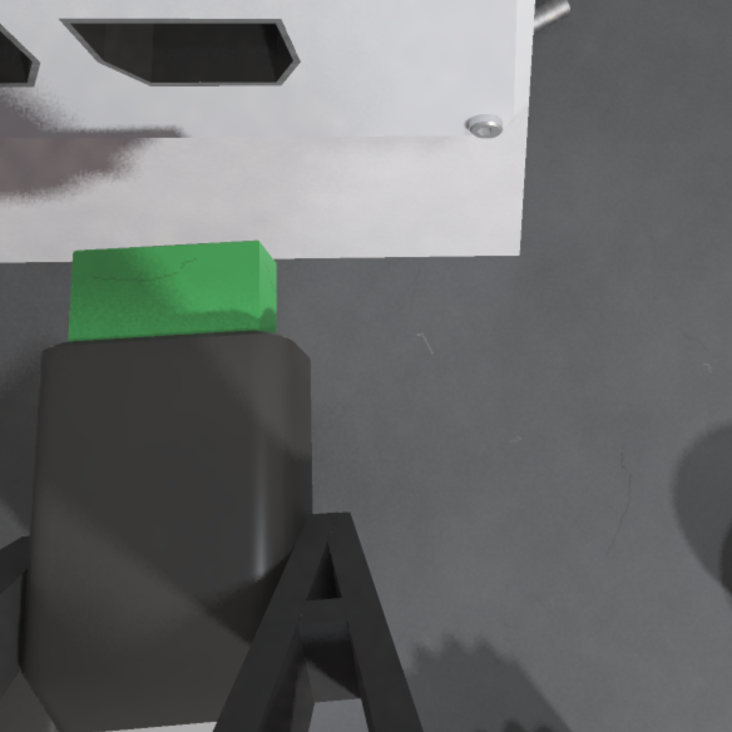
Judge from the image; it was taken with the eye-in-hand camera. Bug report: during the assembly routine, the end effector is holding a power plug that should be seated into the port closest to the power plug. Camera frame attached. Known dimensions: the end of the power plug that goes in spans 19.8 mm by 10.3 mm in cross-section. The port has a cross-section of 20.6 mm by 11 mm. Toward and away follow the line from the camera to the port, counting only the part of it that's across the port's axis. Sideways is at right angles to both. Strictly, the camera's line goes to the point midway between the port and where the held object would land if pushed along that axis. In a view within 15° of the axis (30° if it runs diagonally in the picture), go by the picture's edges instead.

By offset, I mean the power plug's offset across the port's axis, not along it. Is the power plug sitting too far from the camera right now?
Yes

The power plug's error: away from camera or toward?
Away from the camera.

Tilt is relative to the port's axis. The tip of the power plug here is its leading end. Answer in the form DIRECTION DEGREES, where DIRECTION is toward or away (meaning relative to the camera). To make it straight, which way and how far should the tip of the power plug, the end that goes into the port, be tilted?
toward 5

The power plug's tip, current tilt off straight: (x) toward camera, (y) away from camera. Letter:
y

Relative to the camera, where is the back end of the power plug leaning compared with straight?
Toward the camera
